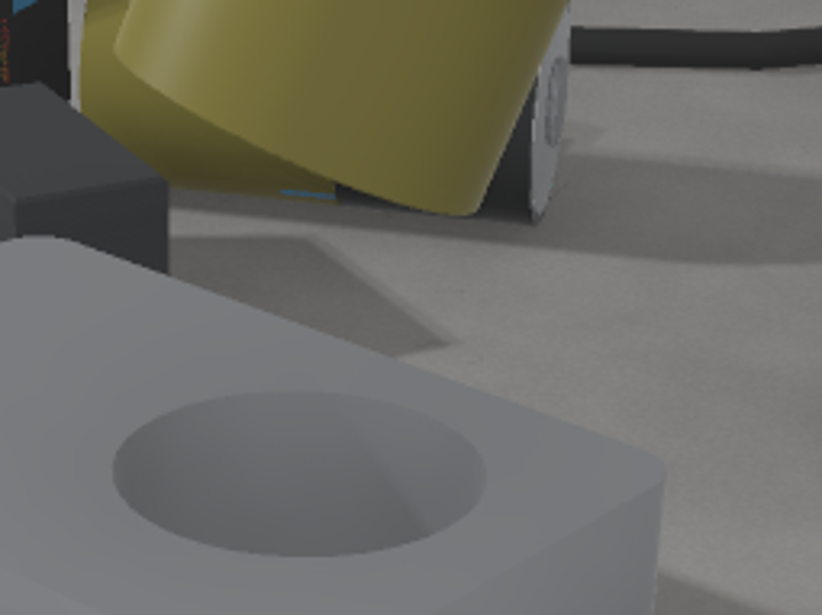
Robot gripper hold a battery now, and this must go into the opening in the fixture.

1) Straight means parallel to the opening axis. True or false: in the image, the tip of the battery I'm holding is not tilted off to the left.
False
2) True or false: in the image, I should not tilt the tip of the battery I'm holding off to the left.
True
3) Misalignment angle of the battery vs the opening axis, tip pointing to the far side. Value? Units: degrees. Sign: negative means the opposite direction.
-9
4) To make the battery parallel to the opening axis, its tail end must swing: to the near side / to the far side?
Near side
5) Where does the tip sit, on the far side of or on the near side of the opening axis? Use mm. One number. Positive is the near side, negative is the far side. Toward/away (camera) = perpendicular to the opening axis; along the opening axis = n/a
-1.4
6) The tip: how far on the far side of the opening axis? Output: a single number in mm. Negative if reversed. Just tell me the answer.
1.4
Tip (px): [296, 130]
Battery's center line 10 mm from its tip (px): [343, 16]
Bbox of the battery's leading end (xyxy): [113, 45, 475, 218]
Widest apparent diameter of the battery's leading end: 396 px
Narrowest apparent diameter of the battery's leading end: 66 px
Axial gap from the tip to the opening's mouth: 30.5 mm
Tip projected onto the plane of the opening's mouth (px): [292, 462]
